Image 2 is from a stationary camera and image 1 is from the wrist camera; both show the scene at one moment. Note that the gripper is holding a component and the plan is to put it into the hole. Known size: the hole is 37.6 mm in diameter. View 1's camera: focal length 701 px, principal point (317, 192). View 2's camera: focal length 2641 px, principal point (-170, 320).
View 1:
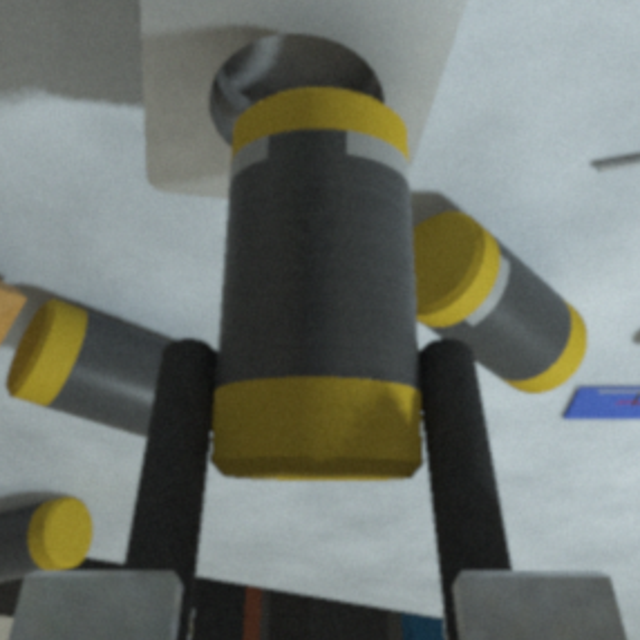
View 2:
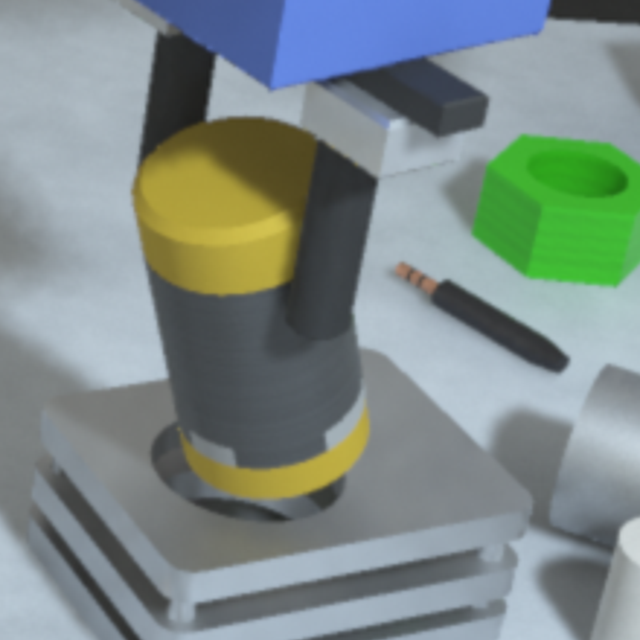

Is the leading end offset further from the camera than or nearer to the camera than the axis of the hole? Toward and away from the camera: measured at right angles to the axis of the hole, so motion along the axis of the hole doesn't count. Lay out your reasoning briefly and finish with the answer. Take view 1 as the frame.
View 1: leading end at (320, 129), hole at (296, 109)
View 2: leading end at (276, 439), hole at (247, 465)
Let g be the gap along the axis, d the offset away from view 1's camera, and s the offset to the right in view 1
s ≈ 4.9 mm
In view 1 it looks 3.9 mm out along the axis: 0.63 g + 0.78 d - 0.02 s = 3.9
In view 2 it looks 5.7 mm out along the axis: 0.84 g - 0.36 d - 0.4 s = 5.7
Solving: g = 8.4 mm, d = -1.7 mm
Answer: Nearer
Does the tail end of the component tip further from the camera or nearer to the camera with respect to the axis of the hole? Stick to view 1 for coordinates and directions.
Further
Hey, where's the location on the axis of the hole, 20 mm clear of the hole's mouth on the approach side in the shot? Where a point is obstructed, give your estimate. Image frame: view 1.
(294, 174)
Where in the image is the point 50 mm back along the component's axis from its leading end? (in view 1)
(317, 379)
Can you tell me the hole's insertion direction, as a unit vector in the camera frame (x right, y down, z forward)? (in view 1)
[0.00, -0.72, 0.70]
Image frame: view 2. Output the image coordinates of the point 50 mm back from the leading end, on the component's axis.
(241, 239)
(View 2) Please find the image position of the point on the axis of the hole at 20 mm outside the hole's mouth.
(263, 377)
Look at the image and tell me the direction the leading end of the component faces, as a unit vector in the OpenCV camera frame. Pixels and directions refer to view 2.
[0.23, 0.74, 0.63]
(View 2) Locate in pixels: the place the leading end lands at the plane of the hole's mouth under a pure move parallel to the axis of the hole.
(269, 476)
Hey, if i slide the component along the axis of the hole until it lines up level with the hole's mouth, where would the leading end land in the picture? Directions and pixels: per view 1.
(320, 103)
